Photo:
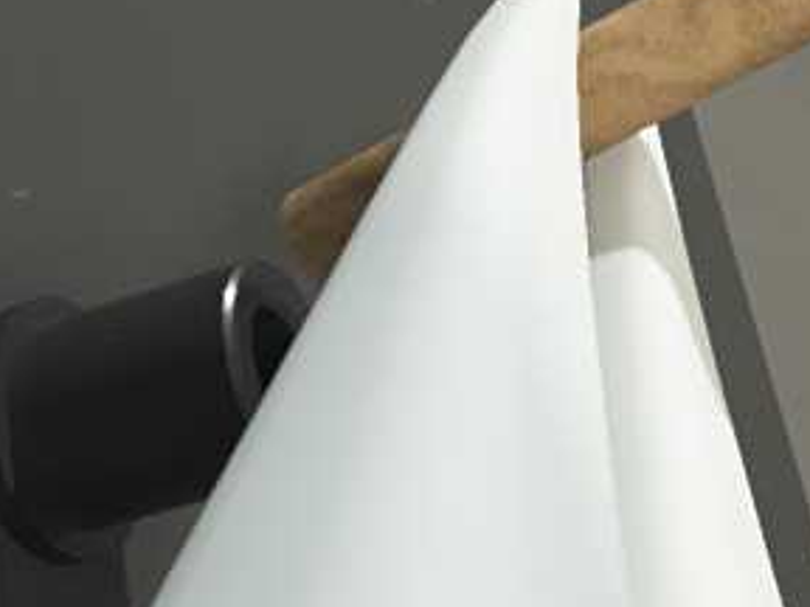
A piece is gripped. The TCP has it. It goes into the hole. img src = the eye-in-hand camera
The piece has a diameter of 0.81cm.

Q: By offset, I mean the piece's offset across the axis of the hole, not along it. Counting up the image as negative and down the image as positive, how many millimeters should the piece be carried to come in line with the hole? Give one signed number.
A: +8.0 mm
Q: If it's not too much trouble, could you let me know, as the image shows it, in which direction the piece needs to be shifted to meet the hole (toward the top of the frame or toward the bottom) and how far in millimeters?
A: Toward the bottom of the frame, 8.0 mm
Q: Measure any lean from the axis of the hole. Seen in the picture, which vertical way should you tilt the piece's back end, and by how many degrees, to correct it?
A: Down, 10°
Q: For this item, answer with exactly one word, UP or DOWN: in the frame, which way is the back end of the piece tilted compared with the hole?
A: UP
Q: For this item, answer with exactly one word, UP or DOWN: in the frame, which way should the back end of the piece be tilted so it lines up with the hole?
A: DOWN
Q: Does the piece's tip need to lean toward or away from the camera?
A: It needs to lean toward the camera.
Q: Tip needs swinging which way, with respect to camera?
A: Toward the camera.
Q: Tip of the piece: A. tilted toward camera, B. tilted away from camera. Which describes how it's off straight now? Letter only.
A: B
